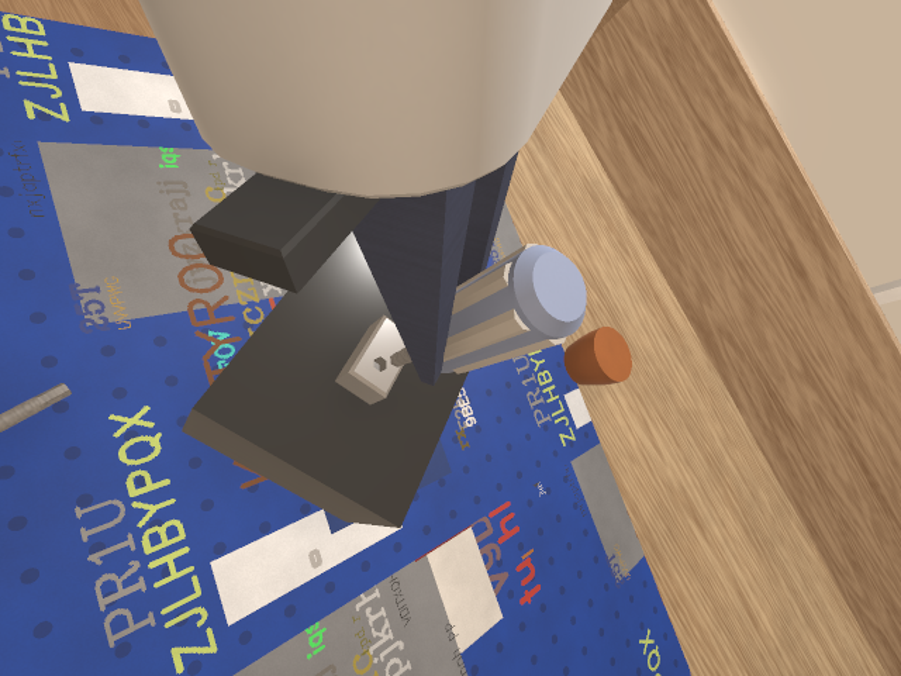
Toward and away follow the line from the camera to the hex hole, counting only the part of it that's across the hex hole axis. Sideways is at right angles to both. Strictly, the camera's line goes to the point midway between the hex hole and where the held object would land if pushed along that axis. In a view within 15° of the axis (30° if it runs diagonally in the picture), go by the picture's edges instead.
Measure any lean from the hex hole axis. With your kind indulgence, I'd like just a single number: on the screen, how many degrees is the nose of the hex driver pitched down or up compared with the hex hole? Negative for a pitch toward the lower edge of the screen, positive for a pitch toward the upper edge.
+2°
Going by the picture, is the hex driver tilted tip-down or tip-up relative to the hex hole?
tip-up
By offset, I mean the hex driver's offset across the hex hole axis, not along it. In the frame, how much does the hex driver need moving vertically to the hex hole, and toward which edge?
1.8 mm, toward the top edge
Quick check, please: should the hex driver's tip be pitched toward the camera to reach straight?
Yes
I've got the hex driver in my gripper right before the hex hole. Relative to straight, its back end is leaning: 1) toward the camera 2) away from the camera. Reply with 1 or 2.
1
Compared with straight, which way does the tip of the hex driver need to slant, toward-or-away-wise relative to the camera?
Toward the camera
